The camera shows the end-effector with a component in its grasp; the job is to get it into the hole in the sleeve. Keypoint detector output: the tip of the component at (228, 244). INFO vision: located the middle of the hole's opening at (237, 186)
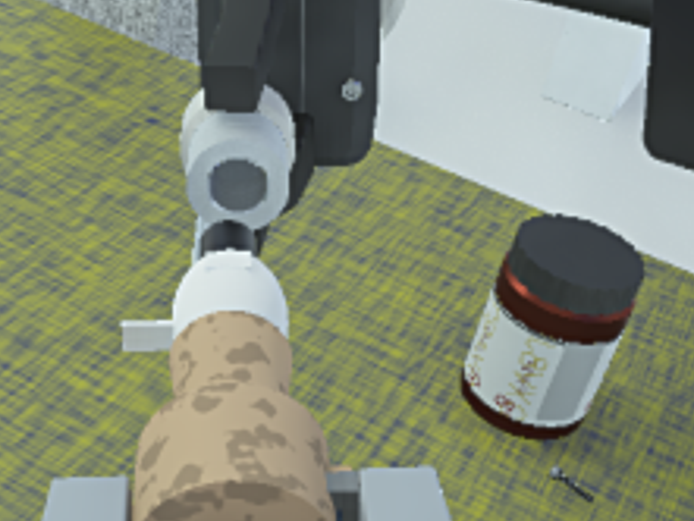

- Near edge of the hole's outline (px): (238, 160)
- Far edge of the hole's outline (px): (237, 213)
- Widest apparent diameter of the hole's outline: 59 px
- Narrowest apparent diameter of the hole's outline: 53 px
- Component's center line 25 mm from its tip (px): (230, 327)
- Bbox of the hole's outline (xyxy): [208, 160, 267, 213]
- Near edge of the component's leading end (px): (228, 220)
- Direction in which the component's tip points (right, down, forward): [-0.03, -0.57, 0.82]
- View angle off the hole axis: 27°
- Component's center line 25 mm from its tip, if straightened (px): (227, 327)
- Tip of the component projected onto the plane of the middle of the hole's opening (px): (228, 213)

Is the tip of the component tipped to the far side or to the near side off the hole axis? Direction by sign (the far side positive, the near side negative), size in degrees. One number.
0

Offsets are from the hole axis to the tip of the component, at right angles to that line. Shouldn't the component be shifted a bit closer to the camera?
Yes

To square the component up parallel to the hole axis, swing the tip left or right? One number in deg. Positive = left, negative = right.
-1
